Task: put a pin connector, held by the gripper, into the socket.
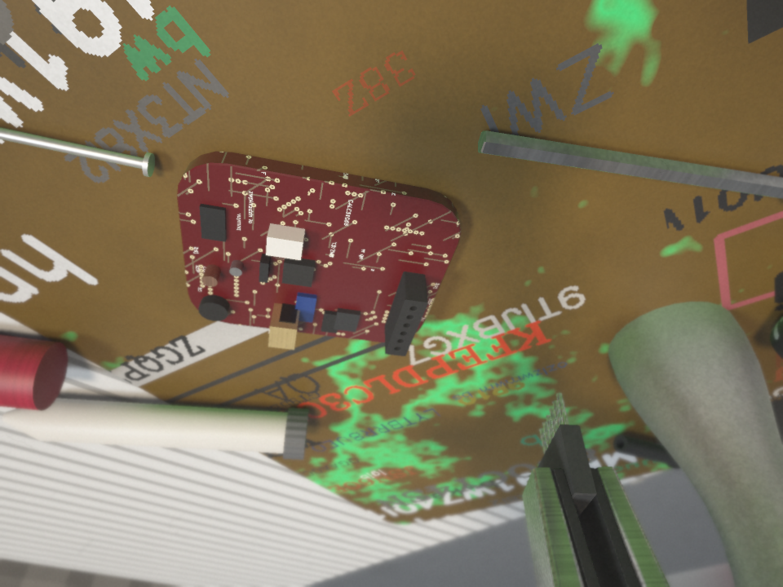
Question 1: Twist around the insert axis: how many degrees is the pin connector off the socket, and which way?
12°, counterclockwise
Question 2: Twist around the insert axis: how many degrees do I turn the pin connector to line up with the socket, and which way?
12°, clockwise
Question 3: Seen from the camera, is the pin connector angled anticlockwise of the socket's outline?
Yes
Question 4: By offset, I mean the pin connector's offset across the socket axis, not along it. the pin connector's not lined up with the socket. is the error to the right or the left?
to the right
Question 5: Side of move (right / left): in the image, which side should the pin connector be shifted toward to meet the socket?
Left
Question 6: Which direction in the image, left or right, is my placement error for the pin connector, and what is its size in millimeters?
Right, 34 mm
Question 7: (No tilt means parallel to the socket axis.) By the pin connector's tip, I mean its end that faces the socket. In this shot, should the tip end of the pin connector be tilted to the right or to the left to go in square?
It should be tilted to the left.
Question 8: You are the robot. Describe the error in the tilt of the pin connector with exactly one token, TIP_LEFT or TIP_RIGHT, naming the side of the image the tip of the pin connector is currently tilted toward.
TIP_RIGHT
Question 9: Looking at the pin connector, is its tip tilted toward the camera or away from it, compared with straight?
away
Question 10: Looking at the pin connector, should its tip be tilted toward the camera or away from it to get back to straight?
toward
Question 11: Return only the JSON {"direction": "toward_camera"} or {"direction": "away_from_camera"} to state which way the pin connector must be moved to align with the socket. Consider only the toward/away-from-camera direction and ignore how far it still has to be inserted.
{"direction": "toward_camera"}
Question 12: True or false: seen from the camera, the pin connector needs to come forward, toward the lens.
True
